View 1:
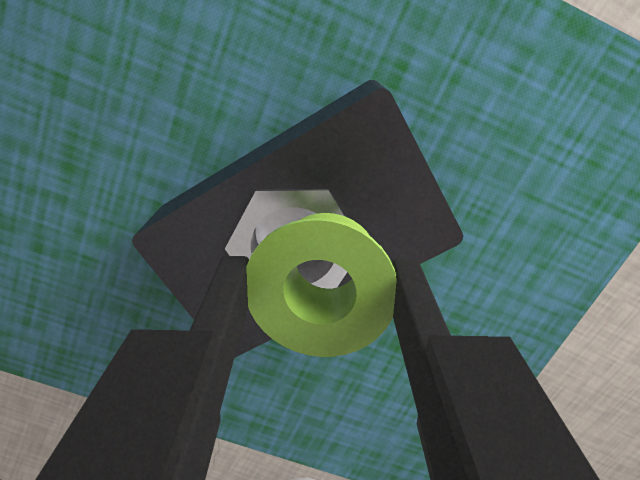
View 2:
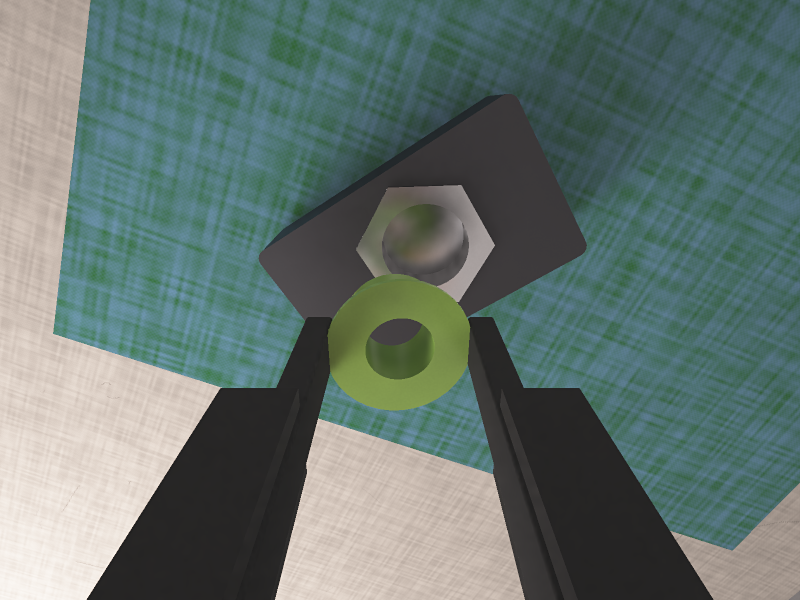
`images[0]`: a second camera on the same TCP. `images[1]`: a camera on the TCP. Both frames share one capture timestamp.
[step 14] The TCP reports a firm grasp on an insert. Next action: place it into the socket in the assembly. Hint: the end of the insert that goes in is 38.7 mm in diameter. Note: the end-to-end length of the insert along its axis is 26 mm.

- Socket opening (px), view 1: (293, 248)
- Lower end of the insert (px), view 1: (327, 260)
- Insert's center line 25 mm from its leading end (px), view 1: (319, 292)
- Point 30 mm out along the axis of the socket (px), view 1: (290, 277)
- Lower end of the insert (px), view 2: (393, 318)
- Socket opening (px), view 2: (425, 247)
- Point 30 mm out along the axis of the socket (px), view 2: (428, 268)
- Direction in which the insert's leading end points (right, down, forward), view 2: [-0.11, -0.39, 0.91]
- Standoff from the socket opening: 45.9 mm
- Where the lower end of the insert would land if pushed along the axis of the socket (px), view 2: (394, 278)
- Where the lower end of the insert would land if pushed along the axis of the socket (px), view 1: (325, 217)
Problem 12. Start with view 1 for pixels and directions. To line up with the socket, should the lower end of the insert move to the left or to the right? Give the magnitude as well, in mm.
Left, 14.5 mm
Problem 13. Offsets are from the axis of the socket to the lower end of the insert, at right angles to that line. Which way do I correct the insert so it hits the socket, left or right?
left
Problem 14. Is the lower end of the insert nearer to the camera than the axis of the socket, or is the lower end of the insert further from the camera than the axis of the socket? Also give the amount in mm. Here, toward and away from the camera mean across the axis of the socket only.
Nearer, 16.7 mm
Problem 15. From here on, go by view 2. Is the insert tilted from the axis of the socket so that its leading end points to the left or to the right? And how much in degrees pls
Left, 6°
